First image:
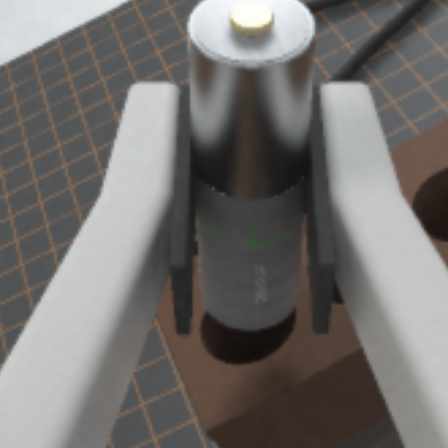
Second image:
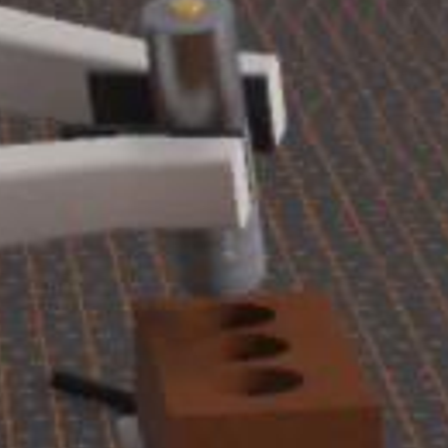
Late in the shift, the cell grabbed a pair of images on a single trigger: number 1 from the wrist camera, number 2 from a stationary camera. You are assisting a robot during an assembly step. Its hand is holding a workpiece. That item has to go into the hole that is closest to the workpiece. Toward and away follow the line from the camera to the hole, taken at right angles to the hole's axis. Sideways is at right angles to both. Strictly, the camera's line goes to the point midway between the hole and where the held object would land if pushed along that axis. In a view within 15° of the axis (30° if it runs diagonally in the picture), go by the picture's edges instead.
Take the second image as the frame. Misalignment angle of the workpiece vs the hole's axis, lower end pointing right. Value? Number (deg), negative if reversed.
+5

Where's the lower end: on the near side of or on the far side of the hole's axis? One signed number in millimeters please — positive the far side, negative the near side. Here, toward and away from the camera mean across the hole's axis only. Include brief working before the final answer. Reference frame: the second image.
The second image: lower end at (222, 275), hole at (228, 315)
The first image: lower end at (249, 291), hole at (247, 321)
Let g be the gap along the axis, d the offset away from the second image's camera, and s the offset to the right in the second image
s ≈ -0.8 mm
In the second image it looks 6.5 mm out along the axis: 0.96 g + 0.27 d = 6.5
In the first image it looks 2.6 mm across the axis (right is positive): -0.98 d + 0.18 s = 2.6
Solving: g = 7.6 mm, d = -2.8 mm
Final answer: -2.8

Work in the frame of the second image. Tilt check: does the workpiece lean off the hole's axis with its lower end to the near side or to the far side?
Far side

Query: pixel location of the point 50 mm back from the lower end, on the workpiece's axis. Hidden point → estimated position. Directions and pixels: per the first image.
(251, 23)

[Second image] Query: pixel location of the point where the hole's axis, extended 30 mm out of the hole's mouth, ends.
(223, 136)

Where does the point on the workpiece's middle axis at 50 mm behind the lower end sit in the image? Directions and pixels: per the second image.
(187, 9)

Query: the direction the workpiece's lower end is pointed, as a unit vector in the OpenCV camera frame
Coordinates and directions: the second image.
[0.14, 0.83, 0.54]

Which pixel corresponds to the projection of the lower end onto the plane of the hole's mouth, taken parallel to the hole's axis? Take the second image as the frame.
(223, 320)

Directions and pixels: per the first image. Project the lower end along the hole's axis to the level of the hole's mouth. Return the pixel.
(265, 317)

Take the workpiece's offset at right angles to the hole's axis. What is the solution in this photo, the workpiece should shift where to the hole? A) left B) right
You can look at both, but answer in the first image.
A

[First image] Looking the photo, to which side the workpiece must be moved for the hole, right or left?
Left
